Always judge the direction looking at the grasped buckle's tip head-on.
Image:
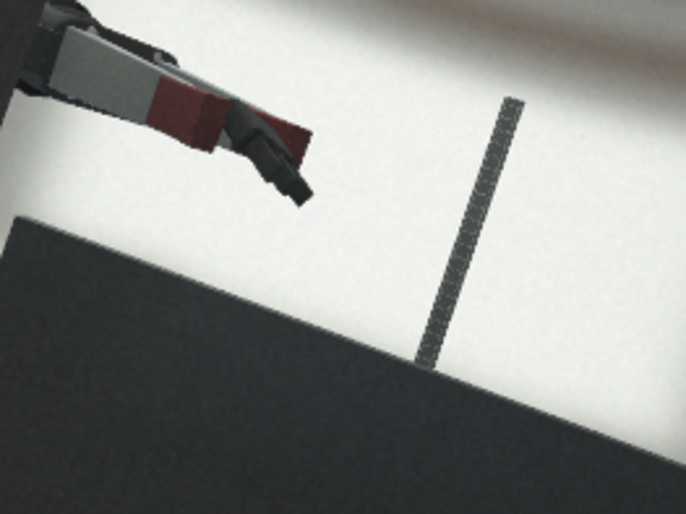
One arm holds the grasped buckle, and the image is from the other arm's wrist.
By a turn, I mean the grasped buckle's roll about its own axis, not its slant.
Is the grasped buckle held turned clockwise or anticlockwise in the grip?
Clockwise

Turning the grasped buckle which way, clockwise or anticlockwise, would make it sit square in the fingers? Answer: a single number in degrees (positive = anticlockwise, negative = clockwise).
18

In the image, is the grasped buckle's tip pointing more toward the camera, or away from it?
Toward
